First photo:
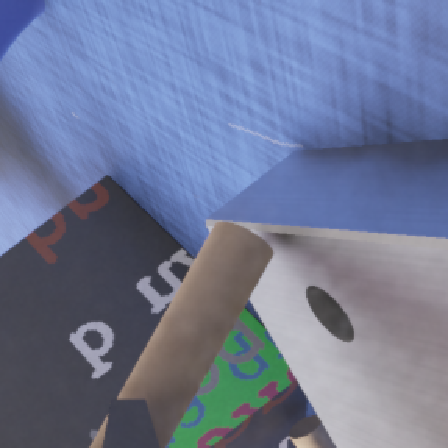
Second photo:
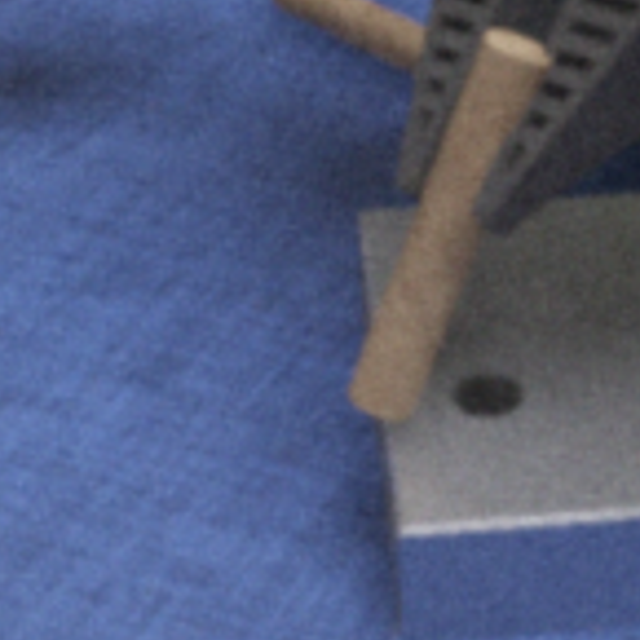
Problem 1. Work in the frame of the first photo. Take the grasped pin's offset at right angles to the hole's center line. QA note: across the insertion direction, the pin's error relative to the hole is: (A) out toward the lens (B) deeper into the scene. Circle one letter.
A

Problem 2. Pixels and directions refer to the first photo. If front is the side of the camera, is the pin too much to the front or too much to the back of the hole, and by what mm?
Too much to the front, 1.4 mm.

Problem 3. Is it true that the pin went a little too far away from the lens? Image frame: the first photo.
No

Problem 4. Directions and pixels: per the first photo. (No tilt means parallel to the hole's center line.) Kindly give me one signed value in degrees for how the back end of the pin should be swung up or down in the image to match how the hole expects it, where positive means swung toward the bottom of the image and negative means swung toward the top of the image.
-23°

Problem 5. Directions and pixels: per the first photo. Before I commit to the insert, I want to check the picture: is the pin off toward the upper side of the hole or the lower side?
It's off toward the upper side in the picture.
